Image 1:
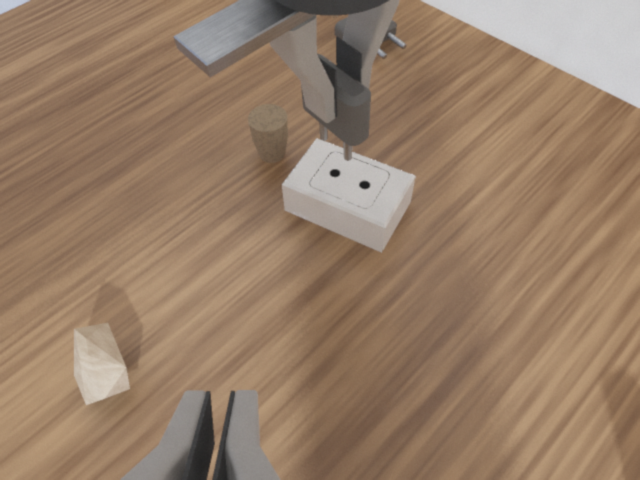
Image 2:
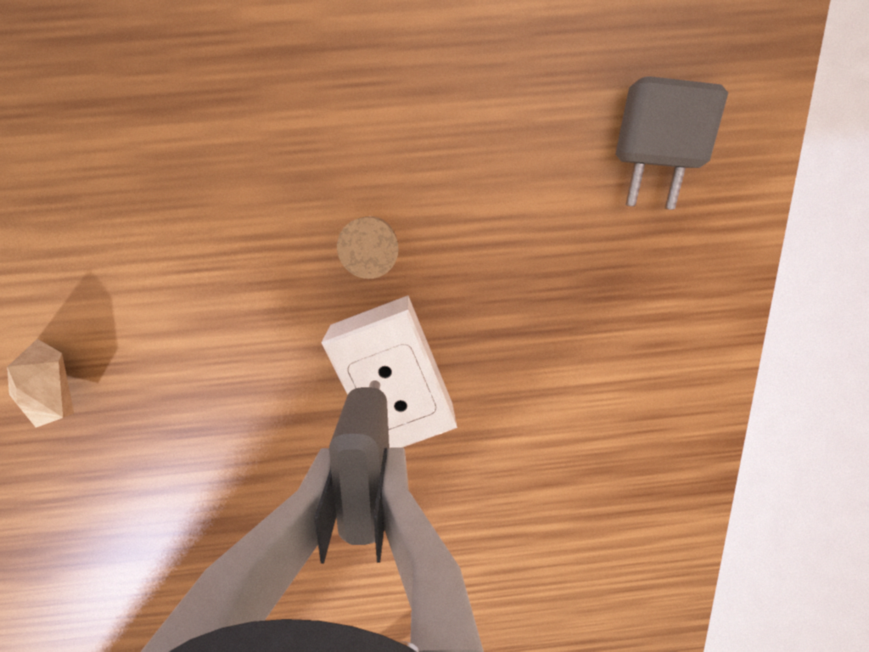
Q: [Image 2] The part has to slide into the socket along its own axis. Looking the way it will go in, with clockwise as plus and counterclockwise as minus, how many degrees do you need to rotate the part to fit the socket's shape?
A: -20°
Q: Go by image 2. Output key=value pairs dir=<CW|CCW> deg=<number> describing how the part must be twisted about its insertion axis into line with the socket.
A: dir=CCW deg=20
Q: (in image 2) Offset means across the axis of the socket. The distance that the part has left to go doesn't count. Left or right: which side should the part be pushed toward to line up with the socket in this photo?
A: right
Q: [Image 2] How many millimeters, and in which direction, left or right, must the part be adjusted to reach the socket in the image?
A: 6.4 mm, right
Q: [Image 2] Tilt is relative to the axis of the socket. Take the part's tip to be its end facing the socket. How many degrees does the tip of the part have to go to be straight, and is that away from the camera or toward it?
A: 2°, away from the camera
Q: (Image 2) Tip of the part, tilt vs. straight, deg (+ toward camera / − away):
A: 2°
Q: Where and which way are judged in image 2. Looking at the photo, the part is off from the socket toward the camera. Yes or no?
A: Yes
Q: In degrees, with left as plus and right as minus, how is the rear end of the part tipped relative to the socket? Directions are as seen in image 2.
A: +3°
